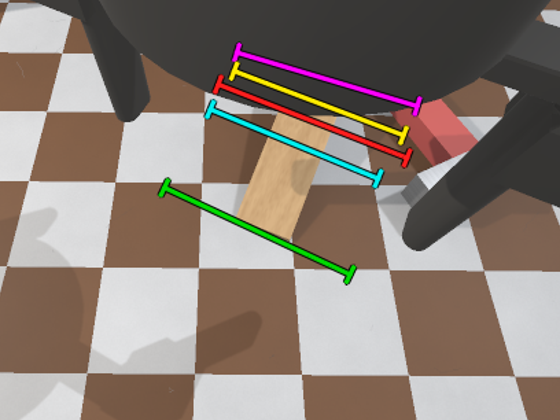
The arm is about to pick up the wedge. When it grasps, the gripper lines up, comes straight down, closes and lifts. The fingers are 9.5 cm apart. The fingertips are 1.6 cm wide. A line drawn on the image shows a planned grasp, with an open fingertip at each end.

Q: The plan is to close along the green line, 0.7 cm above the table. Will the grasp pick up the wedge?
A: No
